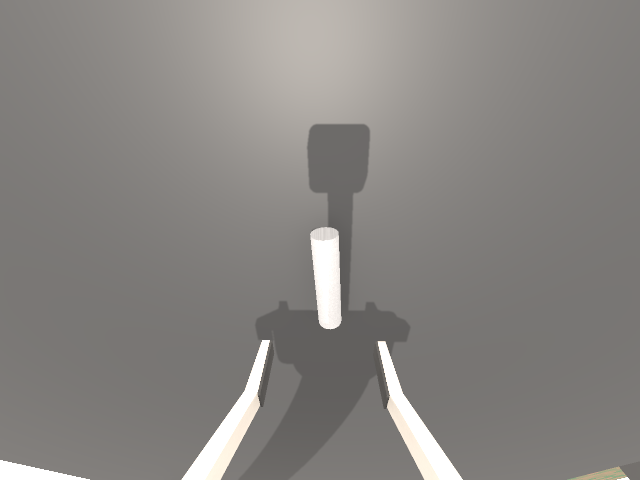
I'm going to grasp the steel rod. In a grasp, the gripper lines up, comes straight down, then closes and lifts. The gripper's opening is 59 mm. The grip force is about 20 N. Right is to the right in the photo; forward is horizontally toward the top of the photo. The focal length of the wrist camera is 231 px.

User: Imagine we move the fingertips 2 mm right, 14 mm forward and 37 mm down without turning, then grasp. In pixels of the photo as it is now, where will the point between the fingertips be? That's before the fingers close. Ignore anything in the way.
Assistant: (327, 286)

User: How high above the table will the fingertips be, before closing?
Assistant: 6 mm

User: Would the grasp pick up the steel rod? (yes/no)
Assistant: yes
